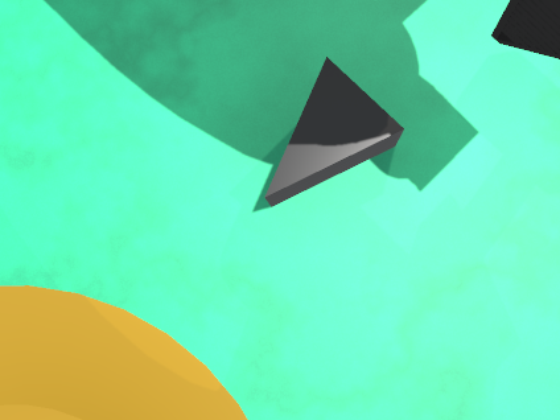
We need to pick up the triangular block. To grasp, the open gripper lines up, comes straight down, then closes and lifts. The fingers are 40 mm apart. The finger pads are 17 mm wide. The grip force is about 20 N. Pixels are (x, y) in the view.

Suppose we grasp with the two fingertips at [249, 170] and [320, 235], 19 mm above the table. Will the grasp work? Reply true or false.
true
